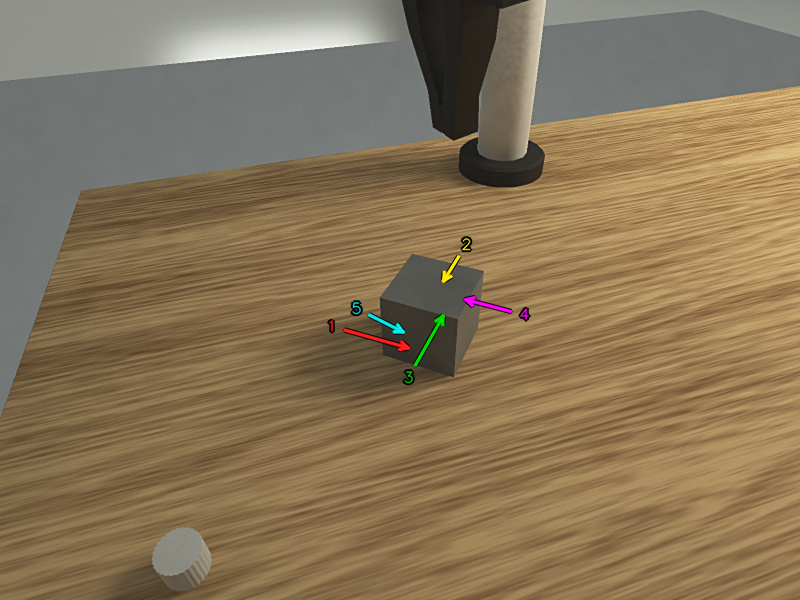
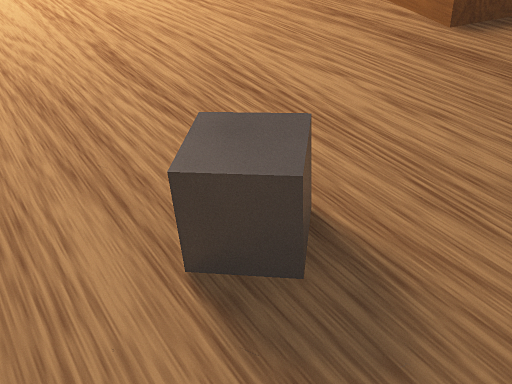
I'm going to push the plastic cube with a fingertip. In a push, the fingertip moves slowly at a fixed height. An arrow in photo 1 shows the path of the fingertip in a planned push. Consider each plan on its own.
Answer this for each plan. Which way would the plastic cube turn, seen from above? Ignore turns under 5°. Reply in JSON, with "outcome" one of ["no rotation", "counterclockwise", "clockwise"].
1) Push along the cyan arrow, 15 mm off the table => {"outcome": "counterclockwise"}
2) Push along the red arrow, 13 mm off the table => {"outcome": "counterclockwise"}
